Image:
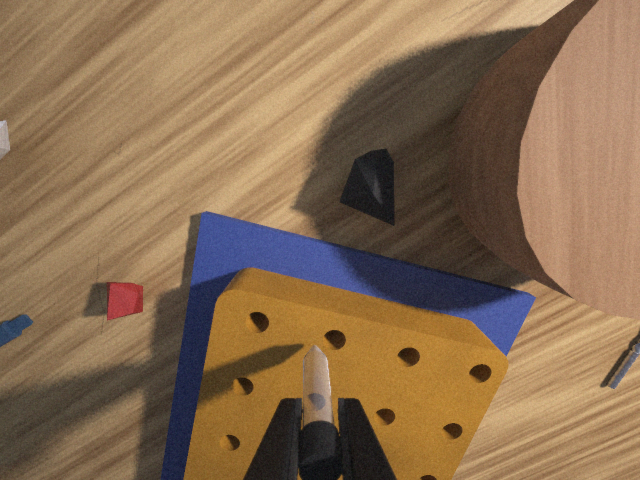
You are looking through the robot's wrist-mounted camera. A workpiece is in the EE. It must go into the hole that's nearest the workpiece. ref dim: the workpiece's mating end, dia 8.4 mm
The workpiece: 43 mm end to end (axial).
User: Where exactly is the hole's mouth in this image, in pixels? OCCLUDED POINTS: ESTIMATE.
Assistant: [334, 340]
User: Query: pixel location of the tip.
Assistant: [314, 347]
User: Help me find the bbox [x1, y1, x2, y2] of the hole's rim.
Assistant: [322, 330, 345, 350]
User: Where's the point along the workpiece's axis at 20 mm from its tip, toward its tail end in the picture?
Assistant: [316, 389]
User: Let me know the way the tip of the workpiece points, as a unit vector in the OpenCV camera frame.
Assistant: [-0.05, -0.27, 0.96]
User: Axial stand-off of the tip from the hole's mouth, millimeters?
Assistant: 3.9 mm
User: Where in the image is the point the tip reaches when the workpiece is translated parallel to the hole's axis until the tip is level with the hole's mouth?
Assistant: [314, 341]
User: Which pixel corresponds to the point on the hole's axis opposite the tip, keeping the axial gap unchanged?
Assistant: [334, 346]
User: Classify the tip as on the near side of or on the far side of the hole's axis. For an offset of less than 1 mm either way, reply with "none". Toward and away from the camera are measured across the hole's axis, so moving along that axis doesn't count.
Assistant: none
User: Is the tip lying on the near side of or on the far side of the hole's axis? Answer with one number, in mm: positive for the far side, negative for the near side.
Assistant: 0.2
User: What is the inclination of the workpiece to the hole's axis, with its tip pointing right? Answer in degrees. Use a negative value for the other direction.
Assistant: -3
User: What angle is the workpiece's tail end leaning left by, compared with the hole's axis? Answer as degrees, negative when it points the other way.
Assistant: -3
